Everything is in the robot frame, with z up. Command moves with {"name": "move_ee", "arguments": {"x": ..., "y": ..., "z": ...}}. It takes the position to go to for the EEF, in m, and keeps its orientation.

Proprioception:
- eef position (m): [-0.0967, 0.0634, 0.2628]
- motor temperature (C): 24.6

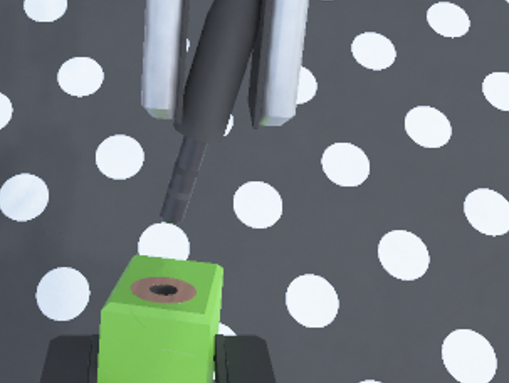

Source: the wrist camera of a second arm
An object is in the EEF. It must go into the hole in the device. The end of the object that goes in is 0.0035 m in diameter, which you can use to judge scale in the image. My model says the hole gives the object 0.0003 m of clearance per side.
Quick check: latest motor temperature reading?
24.6 C

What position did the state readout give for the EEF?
[-0.0967, 0.0634, 0.2628]
